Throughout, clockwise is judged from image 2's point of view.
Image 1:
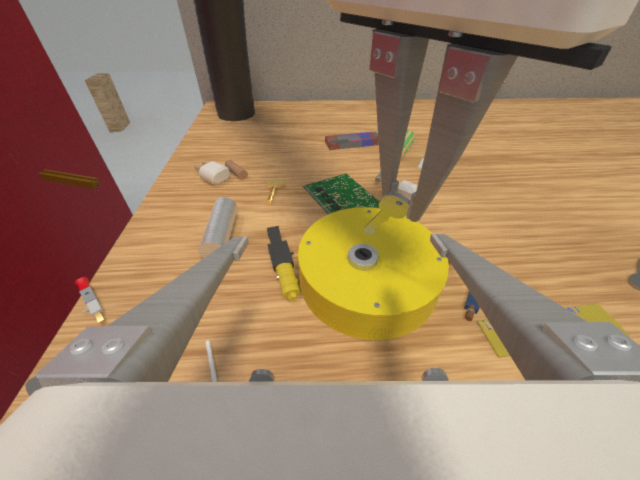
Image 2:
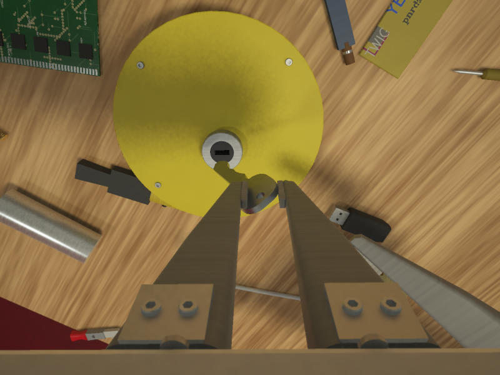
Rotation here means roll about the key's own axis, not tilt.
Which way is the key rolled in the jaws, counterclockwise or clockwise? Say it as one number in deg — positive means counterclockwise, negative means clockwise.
30
